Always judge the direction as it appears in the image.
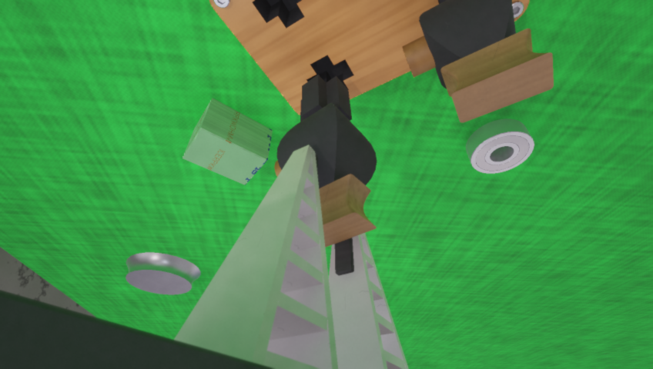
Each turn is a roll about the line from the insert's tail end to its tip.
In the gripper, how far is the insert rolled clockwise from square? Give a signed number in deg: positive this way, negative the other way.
-8
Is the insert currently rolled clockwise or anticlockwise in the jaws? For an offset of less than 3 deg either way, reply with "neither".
anticlockwise
